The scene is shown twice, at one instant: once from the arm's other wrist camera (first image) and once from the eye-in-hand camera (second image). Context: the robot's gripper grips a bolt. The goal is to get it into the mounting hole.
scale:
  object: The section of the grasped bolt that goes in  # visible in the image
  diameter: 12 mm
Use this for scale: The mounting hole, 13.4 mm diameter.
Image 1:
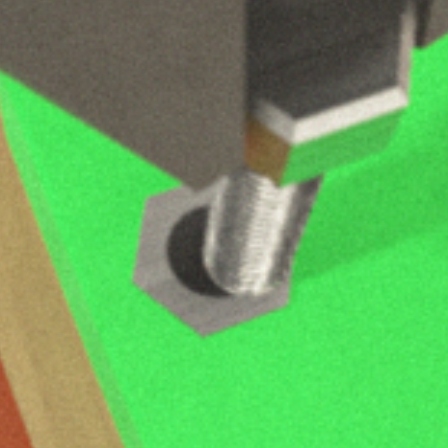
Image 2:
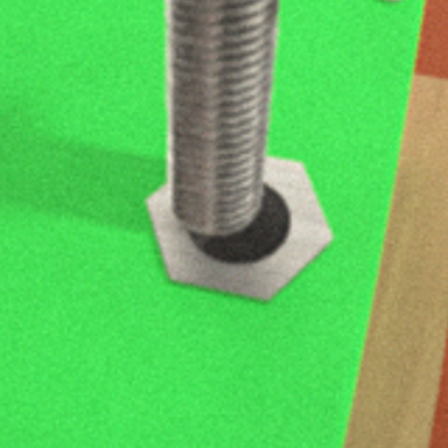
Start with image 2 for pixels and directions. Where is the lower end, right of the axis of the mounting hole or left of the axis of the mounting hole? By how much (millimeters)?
3.1 mm left
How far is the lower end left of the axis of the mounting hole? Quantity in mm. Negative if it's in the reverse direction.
3.1
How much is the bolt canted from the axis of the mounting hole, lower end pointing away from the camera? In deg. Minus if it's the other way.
0
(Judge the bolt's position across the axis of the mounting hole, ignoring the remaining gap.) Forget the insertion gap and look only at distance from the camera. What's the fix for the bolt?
Move it toward the camera.
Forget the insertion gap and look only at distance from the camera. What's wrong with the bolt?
Too far from the camera.
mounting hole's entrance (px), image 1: [215, 250]
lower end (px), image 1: [247, 255]
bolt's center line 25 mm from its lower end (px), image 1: [265, 185]
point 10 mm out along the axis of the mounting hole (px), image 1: [221, 224]
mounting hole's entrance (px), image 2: [238, 219]
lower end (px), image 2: [215, 198]
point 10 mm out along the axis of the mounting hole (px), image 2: [240, 175]
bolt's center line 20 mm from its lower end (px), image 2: [219, 102]
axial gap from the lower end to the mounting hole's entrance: 0.3 mm
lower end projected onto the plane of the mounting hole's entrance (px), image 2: [215, 199]
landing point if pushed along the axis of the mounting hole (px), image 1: [246, 255]
